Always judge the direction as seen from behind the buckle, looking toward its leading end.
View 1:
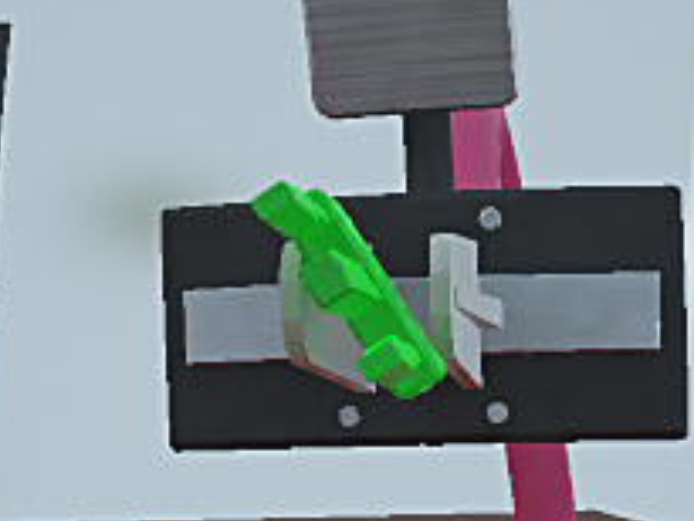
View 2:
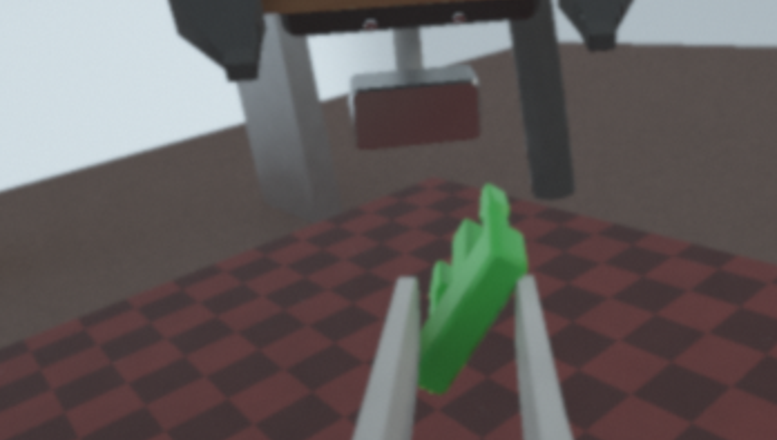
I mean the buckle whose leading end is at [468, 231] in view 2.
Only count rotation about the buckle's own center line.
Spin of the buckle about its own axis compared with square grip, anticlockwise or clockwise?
clockwise
